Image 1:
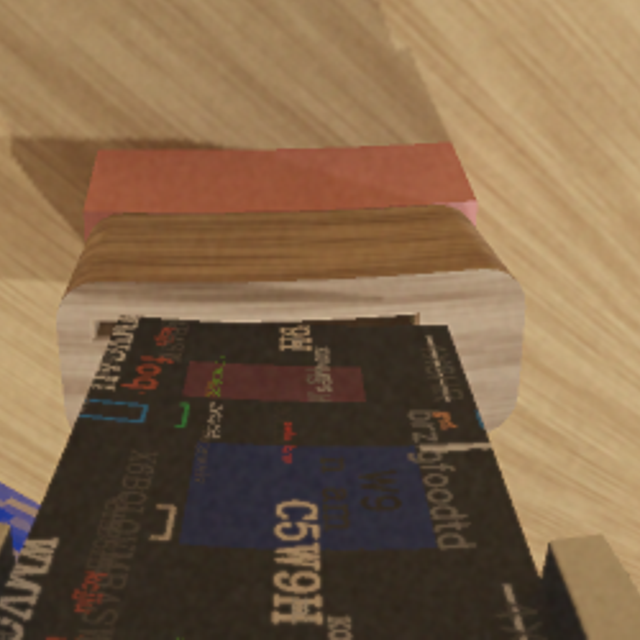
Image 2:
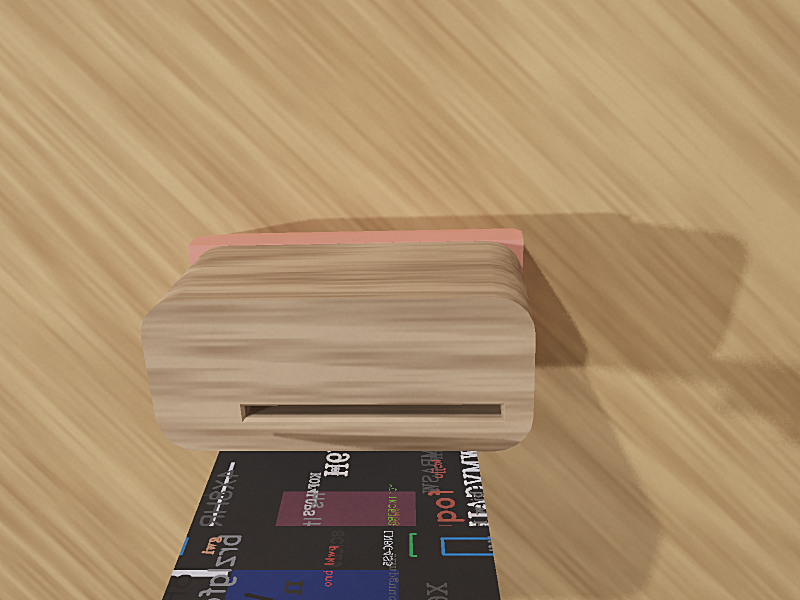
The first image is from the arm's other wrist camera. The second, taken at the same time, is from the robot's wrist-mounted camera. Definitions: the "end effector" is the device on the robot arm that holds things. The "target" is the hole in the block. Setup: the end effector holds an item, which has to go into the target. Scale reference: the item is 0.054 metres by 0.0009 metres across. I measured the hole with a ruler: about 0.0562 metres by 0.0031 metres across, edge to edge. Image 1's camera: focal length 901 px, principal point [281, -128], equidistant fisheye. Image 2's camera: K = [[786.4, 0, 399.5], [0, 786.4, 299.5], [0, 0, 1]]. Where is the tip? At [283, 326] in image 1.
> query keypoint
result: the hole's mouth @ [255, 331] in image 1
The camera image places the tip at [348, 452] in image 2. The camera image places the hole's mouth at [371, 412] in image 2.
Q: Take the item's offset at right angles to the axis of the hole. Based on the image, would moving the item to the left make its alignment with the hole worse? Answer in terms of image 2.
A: Yes
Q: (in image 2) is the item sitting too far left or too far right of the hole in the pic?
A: too far left
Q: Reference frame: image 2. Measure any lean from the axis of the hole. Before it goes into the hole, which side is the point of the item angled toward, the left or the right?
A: It's angled toward the left.
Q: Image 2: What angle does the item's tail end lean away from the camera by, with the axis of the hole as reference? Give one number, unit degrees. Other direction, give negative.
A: -1
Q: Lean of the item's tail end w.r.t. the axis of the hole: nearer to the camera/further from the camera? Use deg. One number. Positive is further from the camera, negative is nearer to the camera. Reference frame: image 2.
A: -1
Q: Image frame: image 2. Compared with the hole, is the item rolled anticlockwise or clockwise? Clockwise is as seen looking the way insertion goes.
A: Clockwise
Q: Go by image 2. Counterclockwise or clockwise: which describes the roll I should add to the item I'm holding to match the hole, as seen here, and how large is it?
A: Counterclockwise, 2°.
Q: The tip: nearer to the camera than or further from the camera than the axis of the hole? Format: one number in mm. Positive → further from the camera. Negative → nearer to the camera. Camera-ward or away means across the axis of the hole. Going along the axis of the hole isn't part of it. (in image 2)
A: 5.8
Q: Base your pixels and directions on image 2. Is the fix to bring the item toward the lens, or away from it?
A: Toward the lens, 5.8 mm.
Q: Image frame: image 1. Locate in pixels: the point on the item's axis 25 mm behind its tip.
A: [282, 404]
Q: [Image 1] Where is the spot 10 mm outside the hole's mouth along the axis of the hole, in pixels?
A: [257, 358]
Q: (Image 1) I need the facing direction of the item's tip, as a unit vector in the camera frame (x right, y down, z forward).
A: [0.01, 0.03, 1.00]
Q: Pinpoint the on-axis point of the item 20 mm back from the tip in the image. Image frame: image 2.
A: [341, 511]
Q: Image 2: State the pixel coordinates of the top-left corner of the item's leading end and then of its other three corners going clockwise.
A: [226, 450], [469, 450], [469, 454], [226, 454]
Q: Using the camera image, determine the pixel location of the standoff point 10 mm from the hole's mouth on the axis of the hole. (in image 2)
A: [366, 437]
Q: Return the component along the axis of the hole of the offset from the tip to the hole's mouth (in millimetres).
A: 7.9 mm
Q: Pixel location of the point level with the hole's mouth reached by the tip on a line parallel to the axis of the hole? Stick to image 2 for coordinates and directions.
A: [352, 432]
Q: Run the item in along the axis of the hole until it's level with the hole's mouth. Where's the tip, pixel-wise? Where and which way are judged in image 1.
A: [281, 306]
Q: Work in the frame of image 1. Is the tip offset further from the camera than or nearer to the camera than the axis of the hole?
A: Nearer
